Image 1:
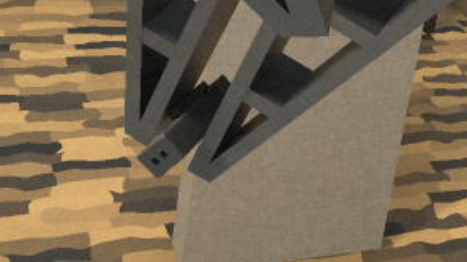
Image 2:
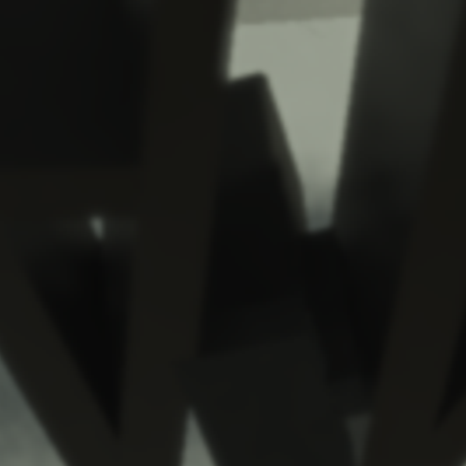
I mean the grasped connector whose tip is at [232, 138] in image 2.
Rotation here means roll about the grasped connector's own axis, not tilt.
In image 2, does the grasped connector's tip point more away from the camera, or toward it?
Away
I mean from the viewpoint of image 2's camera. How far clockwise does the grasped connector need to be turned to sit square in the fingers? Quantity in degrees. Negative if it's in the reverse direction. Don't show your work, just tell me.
+18
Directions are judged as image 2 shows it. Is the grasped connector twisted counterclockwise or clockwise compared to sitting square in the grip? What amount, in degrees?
Counterclockwise, 18°
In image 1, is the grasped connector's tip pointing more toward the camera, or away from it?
Toward
